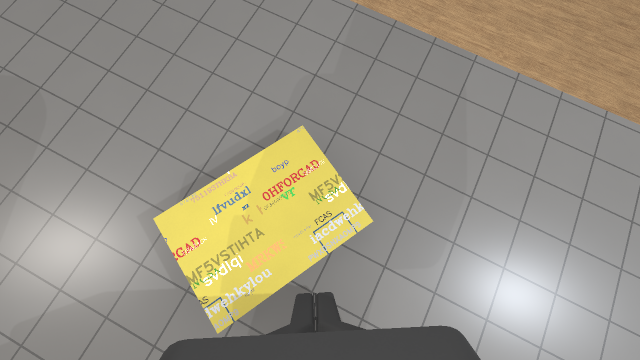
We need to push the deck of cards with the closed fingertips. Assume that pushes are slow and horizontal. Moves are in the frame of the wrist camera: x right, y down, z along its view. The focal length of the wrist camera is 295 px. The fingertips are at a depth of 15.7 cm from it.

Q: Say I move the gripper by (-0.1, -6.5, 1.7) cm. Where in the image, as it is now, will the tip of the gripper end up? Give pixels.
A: (313, 186)

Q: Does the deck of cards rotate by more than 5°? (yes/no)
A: yes

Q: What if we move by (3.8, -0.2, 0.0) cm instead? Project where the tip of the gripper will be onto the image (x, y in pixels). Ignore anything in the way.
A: (386, 304)
